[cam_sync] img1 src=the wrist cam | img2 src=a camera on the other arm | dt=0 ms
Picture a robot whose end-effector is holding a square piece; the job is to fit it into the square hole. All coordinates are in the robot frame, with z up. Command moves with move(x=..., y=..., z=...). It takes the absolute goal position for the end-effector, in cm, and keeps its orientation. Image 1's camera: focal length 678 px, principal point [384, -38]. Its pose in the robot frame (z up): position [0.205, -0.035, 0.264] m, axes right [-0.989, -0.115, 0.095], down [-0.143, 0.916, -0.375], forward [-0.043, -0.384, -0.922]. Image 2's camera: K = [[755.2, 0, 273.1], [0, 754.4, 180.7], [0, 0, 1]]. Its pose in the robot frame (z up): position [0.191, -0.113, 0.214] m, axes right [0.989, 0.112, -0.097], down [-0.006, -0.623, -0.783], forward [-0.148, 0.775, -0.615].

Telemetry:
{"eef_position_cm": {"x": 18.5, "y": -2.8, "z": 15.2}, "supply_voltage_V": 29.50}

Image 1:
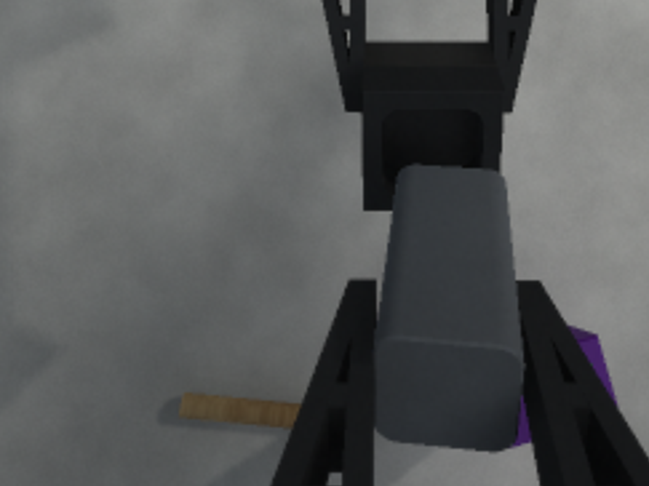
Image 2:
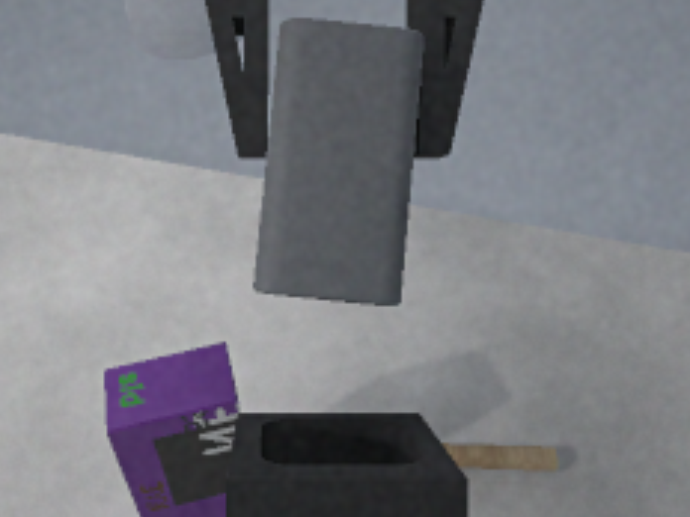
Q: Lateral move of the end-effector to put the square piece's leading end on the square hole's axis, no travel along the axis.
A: move(x=18.7, y=-2.6, z=15.1)
